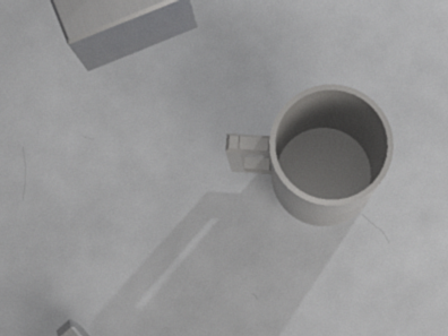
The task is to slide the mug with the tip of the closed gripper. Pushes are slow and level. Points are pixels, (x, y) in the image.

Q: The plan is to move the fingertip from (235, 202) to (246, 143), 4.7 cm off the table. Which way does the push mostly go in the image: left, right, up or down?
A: up

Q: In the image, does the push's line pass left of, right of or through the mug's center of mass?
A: Left of it

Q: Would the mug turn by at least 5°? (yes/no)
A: yes
